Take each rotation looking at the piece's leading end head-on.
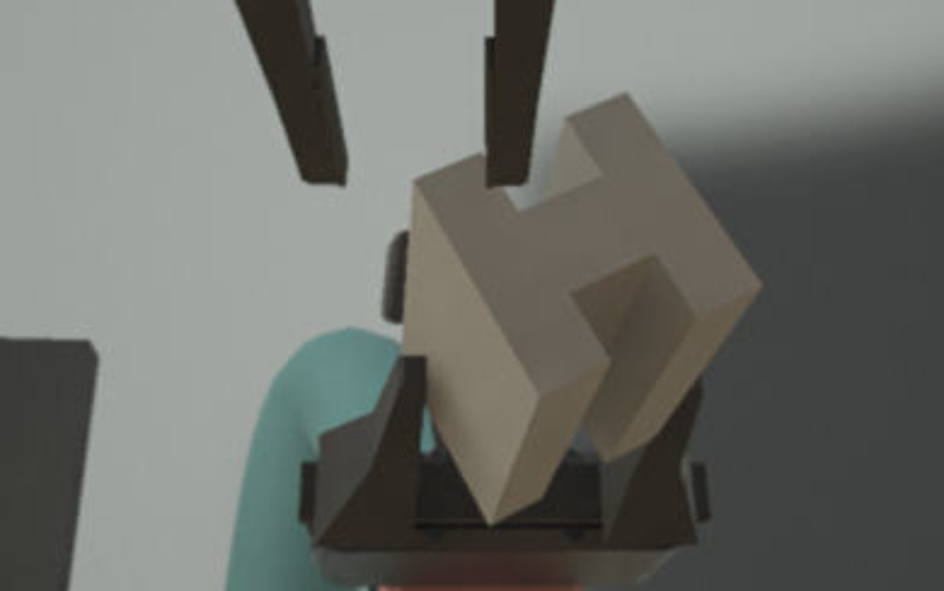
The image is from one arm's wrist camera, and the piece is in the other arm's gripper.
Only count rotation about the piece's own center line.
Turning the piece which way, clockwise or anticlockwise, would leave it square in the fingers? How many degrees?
27° clockwise
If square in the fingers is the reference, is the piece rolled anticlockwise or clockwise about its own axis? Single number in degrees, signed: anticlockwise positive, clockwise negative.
27
